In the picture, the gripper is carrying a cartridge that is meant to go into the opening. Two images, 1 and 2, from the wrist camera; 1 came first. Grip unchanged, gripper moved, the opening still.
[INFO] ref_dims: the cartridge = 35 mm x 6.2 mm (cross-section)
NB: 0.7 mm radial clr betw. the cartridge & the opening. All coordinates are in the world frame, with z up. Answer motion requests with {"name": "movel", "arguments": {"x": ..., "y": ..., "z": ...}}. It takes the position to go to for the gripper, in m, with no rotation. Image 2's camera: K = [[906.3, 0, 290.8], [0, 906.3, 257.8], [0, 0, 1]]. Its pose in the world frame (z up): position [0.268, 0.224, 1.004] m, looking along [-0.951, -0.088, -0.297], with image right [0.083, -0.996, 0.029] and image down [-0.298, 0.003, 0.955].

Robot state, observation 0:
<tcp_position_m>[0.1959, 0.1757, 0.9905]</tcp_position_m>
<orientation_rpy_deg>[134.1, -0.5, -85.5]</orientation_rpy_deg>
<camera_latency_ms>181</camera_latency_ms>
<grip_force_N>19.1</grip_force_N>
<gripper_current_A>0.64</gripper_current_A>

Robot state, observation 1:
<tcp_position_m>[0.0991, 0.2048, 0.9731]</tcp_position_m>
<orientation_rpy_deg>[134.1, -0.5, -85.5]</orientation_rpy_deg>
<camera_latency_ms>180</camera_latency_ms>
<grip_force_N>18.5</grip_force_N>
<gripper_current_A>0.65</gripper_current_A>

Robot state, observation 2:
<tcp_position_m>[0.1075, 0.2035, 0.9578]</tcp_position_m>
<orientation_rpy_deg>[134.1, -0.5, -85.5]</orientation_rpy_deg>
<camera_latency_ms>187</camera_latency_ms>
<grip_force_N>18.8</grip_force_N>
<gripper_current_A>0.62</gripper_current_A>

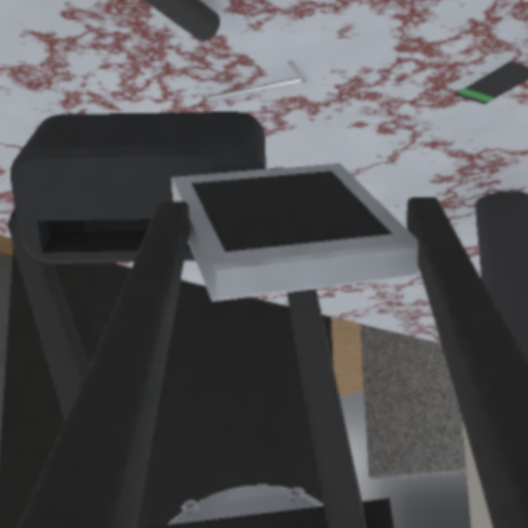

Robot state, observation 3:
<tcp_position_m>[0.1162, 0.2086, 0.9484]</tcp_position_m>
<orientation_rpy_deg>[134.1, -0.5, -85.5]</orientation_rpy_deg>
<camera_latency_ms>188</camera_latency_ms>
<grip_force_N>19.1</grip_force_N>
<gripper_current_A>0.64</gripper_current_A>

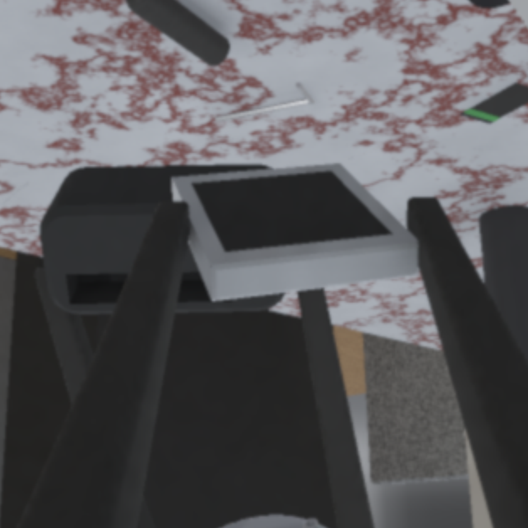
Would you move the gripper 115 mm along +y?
{"name": "movel", "arguments": {"x": 0.1162, "y": 0.3236, "z": 0.9484}}
